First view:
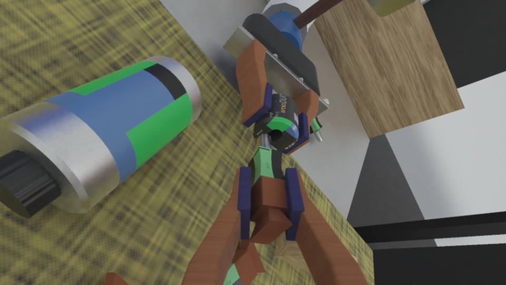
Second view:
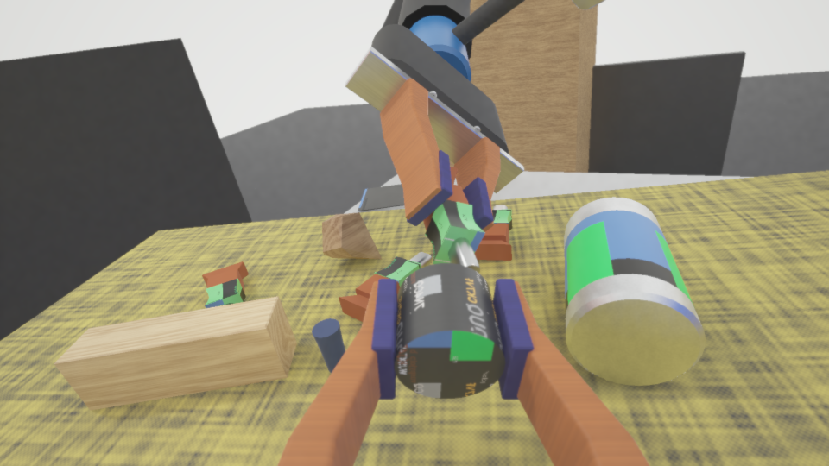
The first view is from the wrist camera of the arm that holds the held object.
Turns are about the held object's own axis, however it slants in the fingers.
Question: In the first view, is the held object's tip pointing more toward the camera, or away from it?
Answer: away
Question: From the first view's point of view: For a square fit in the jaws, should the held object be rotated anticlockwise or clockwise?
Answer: anticlockwise
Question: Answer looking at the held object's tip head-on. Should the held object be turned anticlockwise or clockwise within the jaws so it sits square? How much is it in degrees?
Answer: clockwise, 19 degrees
